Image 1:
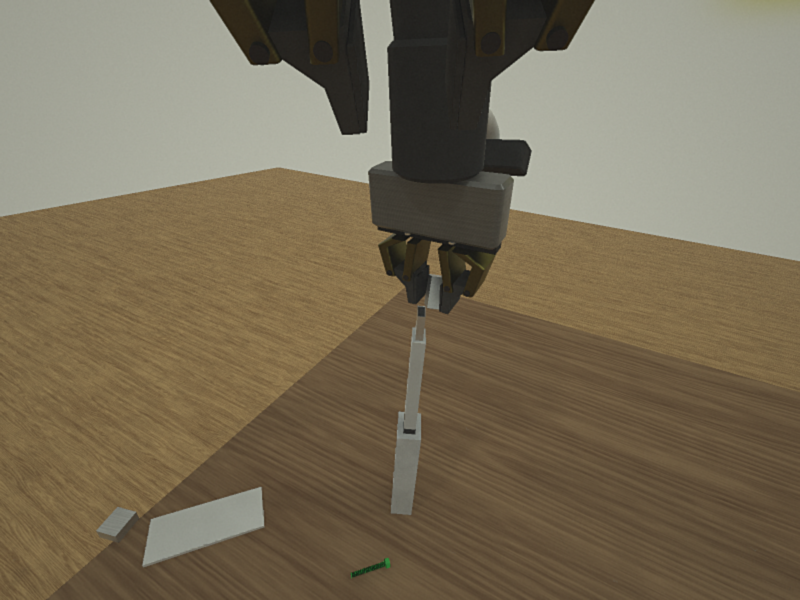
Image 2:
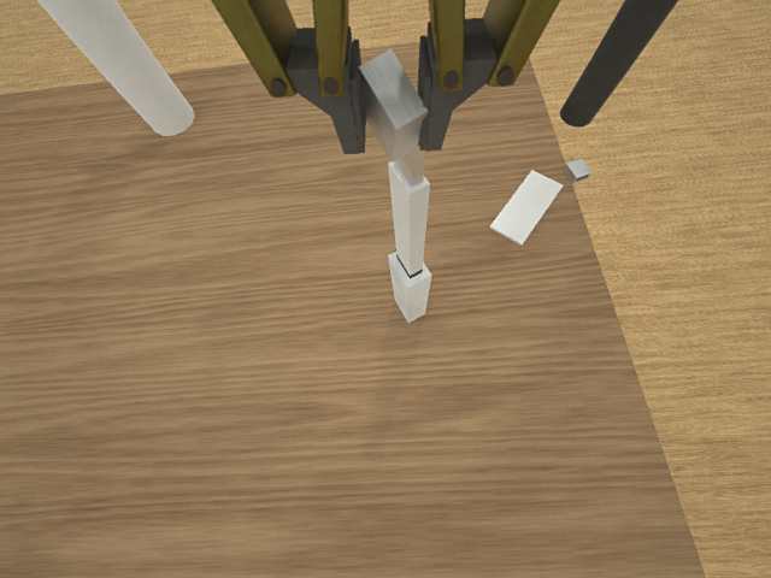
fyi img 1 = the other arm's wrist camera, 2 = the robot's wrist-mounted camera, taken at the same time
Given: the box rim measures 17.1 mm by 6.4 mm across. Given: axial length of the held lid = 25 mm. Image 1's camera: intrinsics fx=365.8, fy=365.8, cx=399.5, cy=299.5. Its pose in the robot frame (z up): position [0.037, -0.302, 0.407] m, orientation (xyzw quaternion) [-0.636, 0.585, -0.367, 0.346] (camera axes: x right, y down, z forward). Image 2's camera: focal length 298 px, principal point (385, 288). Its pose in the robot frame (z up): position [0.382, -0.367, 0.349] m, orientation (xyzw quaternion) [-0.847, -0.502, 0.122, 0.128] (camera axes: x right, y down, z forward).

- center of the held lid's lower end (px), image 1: (432, 306)
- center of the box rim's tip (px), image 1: (421, 311)
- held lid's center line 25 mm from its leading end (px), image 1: (437, 276)
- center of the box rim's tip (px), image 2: (408, 132)
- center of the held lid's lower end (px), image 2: (389, 131)
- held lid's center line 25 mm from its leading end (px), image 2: (393, 89)
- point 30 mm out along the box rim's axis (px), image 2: (407, 54)
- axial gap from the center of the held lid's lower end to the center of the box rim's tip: 4.9 mm
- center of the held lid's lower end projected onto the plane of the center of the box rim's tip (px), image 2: (390, 141)
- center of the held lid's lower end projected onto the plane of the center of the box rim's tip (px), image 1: (432, 312)
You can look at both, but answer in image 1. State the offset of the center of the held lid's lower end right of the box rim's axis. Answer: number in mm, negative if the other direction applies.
8.5
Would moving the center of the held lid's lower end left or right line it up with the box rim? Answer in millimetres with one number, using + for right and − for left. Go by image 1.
-8.5
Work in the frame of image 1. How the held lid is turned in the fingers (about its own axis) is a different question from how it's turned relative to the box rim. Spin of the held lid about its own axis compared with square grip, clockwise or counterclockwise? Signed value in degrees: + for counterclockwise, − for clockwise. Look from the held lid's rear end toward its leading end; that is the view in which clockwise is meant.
29.8
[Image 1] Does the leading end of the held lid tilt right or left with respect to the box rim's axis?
left
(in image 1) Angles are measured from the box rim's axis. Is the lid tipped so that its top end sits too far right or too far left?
right
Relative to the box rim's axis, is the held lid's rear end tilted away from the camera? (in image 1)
yes
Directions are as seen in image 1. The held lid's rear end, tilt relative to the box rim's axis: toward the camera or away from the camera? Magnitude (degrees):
away, 21.5°
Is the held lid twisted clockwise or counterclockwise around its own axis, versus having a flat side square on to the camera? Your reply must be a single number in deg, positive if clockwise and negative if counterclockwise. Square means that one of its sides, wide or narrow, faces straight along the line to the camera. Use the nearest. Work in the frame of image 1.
-8.8
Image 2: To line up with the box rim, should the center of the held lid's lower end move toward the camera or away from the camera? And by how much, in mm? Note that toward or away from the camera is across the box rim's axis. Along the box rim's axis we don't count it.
away, 3.8 mm
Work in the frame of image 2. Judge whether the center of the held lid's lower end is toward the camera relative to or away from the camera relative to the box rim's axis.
toward
